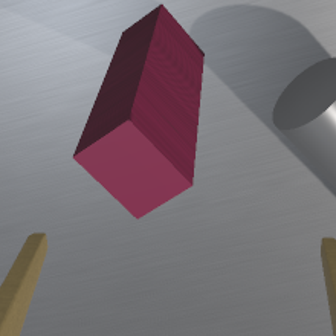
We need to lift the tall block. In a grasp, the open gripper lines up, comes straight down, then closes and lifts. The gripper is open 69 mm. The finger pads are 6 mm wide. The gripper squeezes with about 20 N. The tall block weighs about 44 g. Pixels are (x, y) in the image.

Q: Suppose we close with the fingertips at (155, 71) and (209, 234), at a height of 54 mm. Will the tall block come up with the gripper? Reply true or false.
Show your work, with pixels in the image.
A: Way in: a finger hits the tall block at (130, 120).
Answer: false
